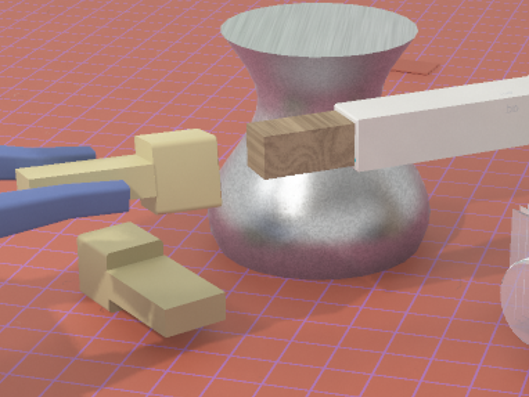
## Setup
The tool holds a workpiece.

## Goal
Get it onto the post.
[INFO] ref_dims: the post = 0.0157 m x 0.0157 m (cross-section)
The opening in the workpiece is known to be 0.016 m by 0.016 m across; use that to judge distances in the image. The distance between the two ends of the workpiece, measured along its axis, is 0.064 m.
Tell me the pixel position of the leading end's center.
(209, 167)
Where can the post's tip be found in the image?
(255, 151)
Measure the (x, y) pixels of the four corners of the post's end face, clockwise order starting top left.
(246, 123), (264, 136), (264, 180), (247, 165)
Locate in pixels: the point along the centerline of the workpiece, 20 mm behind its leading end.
(153, 174)
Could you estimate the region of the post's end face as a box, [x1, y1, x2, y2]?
[246, 123, 264, 180]
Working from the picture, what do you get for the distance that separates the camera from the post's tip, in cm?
58.6 cm
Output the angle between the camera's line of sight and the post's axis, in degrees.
69.1 degrees
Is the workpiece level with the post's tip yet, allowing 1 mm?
no
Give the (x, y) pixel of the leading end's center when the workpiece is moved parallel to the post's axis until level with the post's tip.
(255, 160)
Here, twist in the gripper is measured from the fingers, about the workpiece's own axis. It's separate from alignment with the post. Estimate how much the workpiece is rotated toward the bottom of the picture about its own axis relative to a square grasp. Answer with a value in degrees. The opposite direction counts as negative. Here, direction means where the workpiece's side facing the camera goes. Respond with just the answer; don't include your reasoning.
-11.7
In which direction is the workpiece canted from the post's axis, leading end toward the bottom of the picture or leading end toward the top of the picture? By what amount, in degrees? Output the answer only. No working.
down, 1.5 degrees
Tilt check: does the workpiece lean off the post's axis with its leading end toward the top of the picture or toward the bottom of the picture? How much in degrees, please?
down, 1.5 degrees
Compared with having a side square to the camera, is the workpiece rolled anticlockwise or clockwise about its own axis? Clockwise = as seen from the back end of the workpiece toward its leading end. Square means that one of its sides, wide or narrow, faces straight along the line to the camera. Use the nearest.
clockwise
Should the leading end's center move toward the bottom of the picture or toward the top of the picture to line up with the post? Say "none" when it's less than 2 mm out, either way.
up
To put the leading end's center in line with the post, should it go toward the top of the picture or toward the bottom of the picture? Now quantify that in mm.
up, 2.9 mm
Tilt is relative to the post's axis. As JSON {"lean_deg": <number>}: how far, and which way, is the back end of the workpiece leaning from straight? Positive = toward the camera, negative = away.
{"lean_deg": -4.2}
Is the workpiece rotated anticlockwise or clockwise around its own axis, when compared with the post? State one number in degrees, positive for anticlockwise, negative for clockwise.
+11.7
